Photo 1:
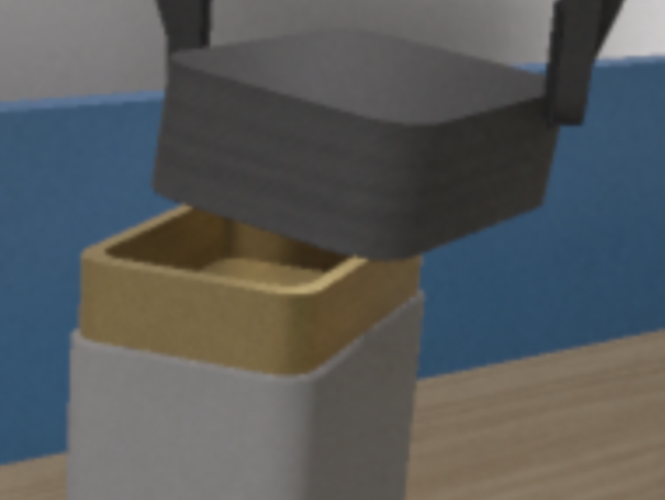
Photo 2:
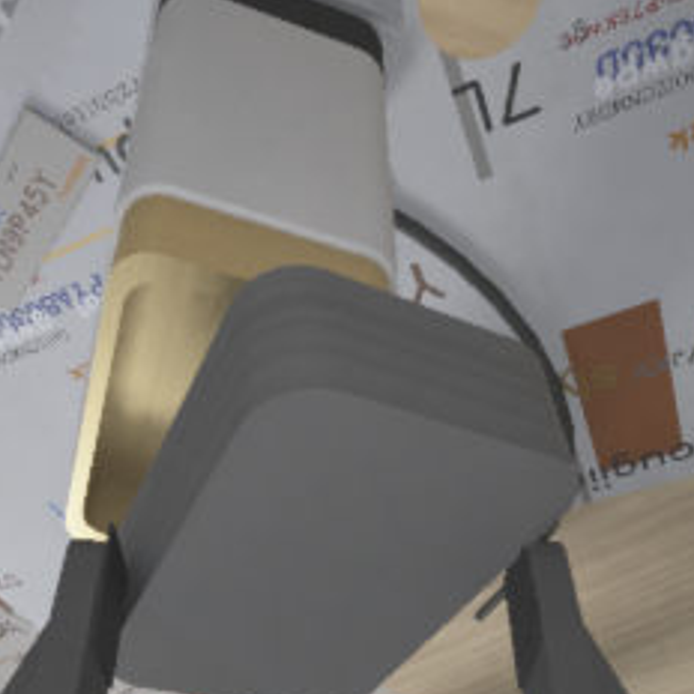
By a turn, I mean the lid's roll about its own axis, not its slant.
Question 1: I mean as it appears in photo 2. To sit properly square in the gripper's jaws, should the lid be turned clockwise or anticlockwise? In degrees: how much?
Anticlockwise, 26°
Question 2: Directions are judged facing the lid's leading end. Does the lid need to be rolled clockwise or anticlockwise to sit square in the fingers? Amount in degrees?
Clockwise, 26°
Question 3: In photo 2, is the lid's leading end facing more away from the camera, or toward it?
Away
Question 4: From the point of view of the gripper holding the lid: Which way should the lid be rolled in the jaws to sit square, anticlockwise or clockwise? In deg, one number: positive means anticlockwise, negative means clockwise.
26
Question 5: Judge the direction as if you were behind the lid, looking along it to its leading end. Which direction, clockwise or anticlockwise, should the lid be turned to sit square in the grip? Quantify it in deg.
Anticlockwise, 26°
